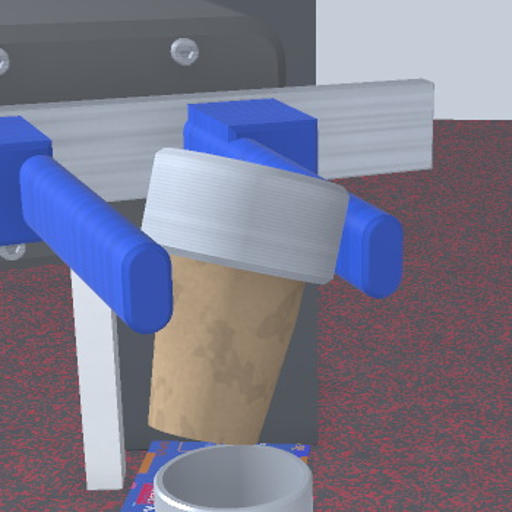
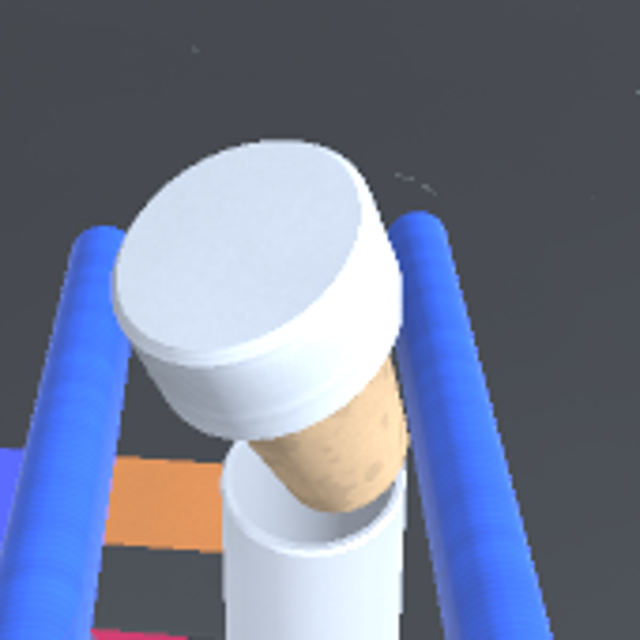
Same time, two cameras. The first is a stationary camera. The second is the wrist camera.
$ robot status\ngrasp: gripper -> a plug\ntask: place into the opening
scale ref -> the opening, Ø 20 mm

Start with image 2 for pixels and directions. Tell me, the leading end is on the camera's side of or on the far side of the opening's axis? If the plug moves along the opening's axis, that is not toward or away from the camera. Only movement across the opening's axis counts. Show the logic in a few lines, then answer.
Image 2: leading end at (344, 446), opening at (314, 471)
Image 1: leading end at (203, 432), opening at (233, 475)
Let g be the gap along the axis, d the offset away from image 2's camera, and s the offset to the right in image 2
s ≈ 3.6 mm
In image 2 it looks 2.6 mm out along the axis: 0.68 g + 0.74 d - 0.01 s = 2.6
In image 1 it looks 6.3 mm out along the axis: 0.9 g - 0.43 d - 0.13 s = 6.3
Solving: g = 6.4 mm, d = -2.3 mm
Answer: Camera's side
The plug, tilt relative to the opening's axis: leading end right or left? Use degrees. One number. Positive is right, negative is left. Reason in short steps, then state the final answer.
Leading end at (344, 446)
30 mm back along its center line: (264, 287)
If it were straight, that would be at (347, 235)
The difference has a component of 82.1 px left
At about 9.49 px/mm, that's 82.1 / 9.49 = 8.7 mm
Its top leans asin(8.7 / 30) = 17° that way, so its leading end points right
Answer: 17
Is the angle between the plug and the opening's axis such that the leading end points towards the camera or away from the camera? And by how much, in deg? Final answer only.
12° away
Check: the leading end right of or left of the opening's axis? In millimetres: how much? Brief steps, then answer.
Leading end at (344, 446), opening at (314, 471)
Gap along the axis ≈ 6.4 mm
Pushed straight in, it lands at (343, 487)
Its miss has a component of 29.5 px right
Scale that way ≈ 8.29 px/mm
Offset = 29.5 / 8.29 = 3.6 mm
Answer: 3.6 mm right
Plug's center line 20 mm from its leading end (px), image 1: (230, 295)
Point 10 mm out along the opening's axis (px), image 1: (231, 412)
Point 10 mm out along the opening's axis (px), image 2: (314, 408)
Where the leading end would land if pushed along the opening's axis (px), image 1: (204, 473)
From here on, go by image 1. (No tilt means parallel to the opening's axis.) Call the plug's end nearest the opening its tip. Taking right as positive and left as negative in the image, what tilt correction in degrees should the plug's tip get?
13°
